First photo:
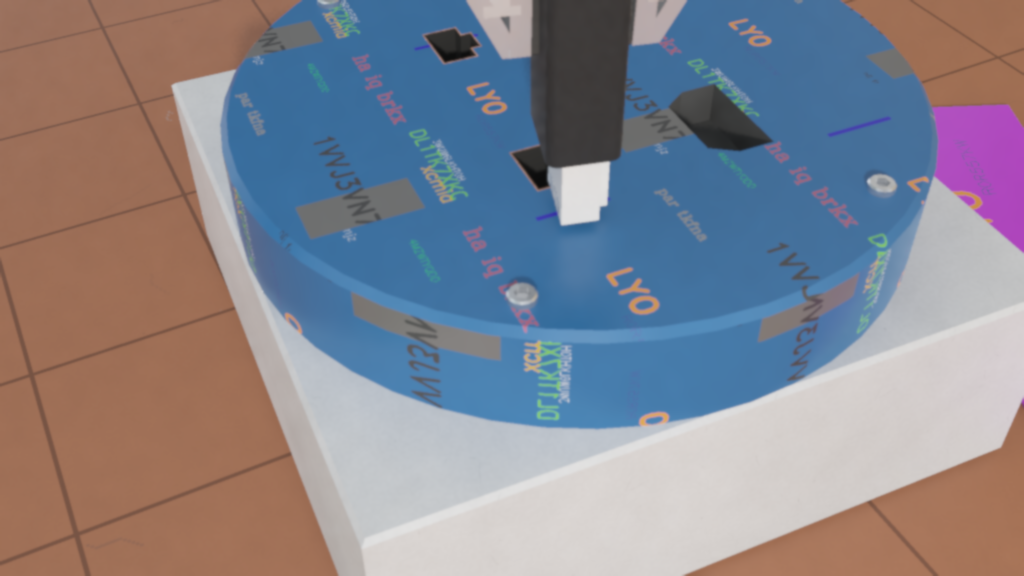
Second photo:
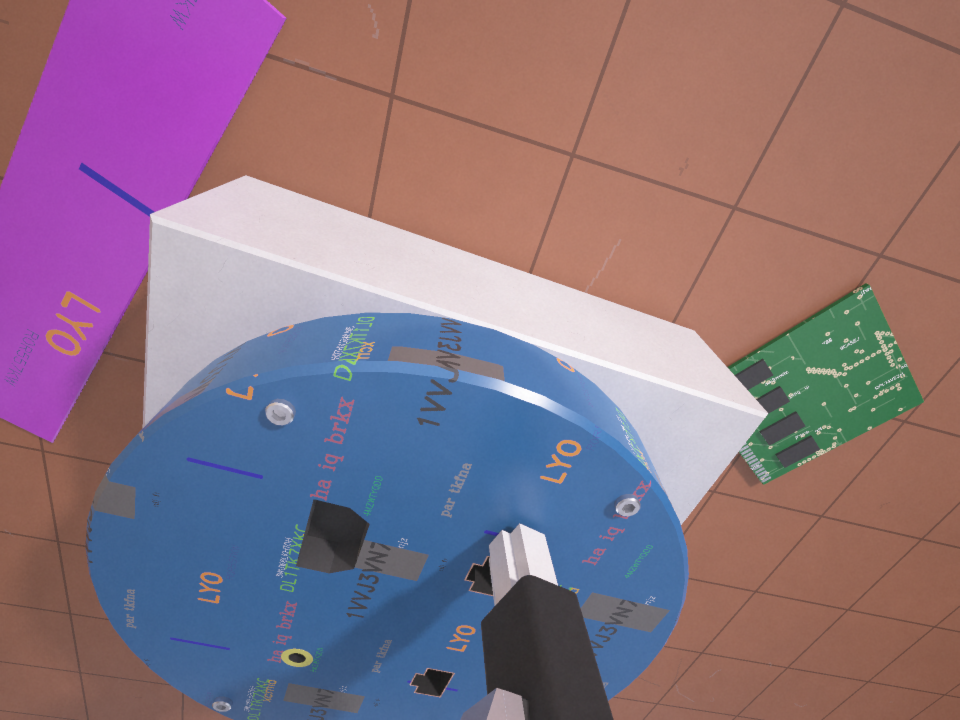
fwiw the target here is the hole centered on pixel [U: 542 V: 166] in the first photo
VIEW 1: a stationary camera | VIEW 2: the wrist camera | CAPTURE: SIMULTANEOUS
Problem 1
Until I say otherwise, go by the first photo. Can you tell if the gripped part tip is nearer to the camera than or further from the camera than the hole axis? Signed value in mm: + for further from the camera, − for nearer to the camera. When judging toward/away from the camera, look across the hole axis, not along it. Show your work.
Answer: The first photo: tip at (572, 200), hole at (542, 166)
The second photo: tip at (516, 545), hole at (493, 577)
Let g be the gap along the axis, d the offset away from the first photo's camera, and s the offset to the right in the first photo
s ≈ 5.7 mm
In the first photo it looks -5.9 mm out along the axis: 0.8 g + 0.6 d - 0.01 s = -5.9
In the second photo it looks 5.2 mm across the axis (right is positive): -0.75 d - 0.66 s = 5.2
Solving: g = 1.7 mm, d = -11.9 mm
=> -11.9

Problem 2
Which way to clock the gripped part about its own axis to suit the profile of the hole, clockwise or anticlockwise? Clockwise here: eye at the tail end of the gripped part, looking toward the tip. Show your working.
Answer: Across its tip, its midline runs from (548, 204) to (597, 197)
Matched to the hole, that would run from (550, 208) to (595, 193)
So it's rolled about 14° clockwise
=> anticlockwise

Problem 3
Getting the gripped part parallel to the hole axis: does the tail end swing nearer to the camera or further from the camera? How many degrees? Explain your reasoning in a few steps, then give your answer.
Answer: If it were straight, the gripped part would be seen about 51° from end-on
It's seen about 46° from end-on
Its tail end leans 51 - 46 = 5° nearer to the camera, so its tip points further from the camera
=> further, 5 degrees
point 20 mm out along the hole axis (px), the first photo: (543, 74)
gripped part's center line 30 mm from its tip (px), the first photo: (577, 62)
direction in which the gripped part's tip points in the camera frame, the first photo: [0.02, 0.67, 0.74]
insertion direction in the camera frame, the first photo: [0.00, 0.73, 0.68]
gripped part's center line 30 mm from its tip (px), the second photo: (543, 690)
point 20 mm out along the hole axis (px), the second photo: (497, 666)
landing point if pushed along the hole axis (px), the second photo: (515, 539)
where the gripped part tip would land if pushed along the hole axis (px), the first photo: (572, 208)

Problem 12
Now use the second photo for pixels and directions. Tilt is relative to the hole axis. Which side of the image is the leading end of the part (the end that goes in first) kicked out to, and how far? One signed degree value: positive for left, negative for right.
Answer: 4°

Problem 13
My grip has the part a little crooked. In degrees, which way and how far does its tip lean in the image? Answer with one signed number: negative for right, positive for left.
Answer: 4°

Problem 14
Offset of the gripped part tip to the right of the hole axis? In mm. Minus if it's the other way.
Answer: 5.5

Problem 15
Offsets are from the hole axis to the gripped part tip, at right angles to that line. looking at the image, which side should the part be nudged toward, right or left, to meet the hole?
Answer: left
